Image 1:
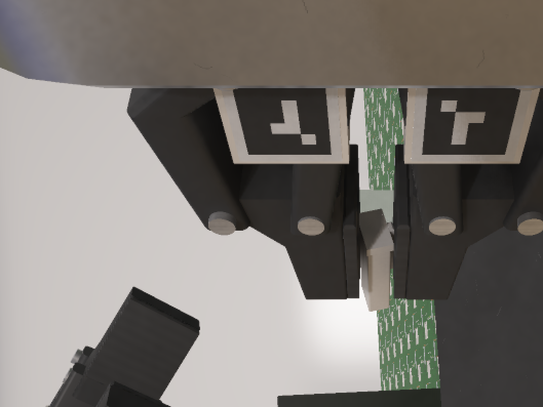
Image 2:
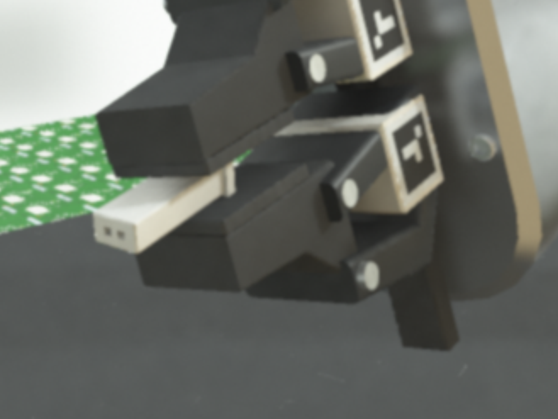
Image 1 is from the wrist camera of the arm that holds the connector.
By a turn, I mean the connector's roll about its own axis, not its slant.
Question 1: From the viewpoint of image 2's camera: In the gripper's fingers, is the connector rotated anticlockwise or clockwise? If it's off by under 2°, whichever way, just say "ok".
clockwise
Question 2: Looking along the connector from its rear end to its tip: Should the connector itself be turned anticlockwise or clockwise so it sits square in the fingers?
clockwise
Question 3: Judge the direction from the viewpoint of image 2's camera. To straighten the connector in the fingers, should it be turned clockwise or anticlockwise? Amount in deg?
anticlockwise, 14°
